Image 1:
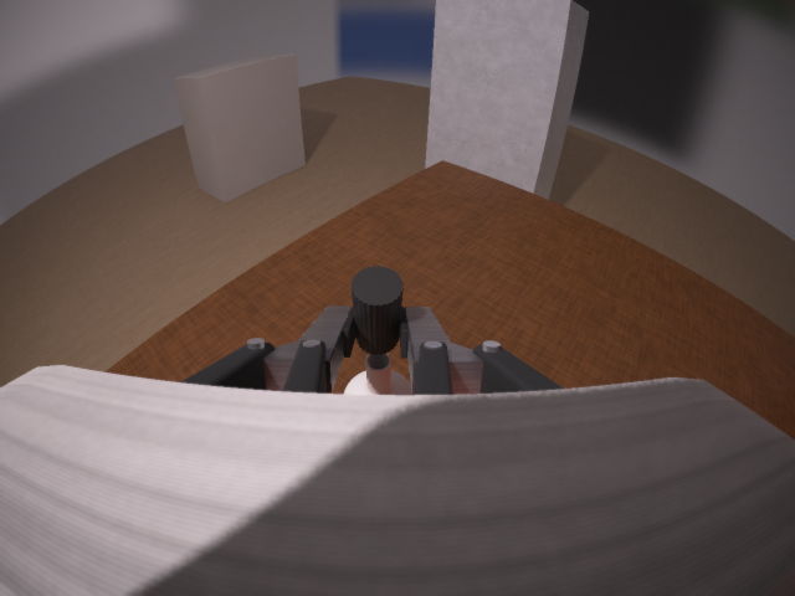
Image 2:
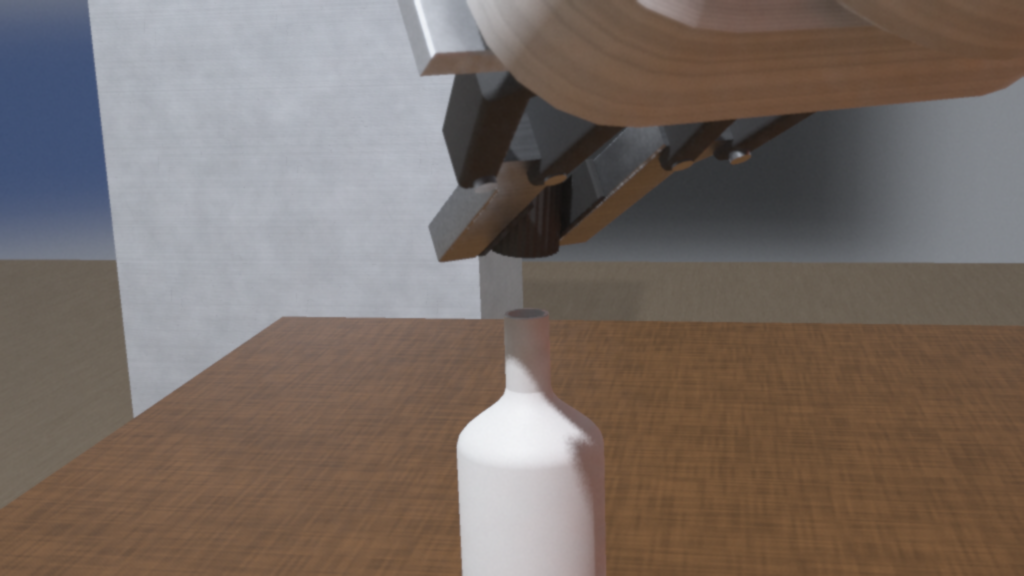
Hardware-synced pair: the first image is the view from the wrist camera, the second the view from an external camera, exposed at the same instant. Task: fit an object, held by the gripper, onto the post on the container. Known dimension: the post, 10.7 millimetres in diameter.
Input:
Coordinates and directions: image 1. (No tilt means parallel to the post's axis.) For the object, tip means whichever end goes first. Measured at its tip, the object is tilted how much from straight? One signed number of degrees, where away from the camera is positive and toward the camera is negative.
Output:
+7.4°
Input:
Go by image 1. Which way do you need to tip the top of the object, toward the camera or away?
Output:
away
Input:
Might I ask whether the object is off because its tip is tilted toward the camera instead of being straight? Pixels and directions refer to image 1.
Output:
No
